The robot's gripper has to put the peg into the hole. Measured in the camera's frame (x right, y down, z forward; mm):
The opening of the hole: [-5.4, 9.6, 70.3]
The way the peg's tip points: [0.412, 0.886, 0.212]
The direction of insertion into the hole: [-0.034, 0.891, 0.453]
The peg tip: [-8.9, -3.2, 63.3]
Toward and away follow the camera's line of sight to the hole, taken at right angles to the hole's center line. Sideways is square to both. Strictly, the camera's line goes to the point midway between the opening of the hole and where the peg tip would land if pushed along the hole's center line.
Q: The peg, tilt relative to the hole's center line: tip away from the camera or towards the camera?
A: Towards

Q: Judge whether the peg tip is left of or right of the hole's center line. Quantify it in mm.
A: Left, 4 mm

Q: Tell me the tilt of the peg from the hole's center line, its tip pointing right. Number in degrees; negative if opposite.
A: +25
